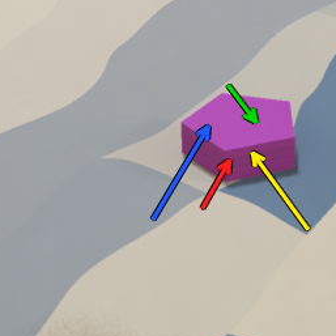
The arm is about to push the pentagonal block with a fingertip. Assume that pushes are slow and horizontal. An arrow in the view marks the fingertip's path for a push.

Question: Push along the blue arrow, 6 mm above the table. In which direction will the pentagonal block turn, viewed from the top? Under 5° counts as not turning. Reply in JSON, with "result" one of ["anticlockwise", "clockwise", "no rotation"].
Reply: {"result": "clockwise"}

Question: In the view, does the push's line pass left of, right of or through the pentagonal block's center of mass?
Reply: Left of it

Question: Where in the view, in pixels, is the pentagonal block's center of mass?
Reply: (242, 135)

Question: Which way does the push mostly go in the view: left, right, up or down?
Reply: up

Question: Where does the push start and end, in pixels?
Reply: From (153, 218) to (208, 127)
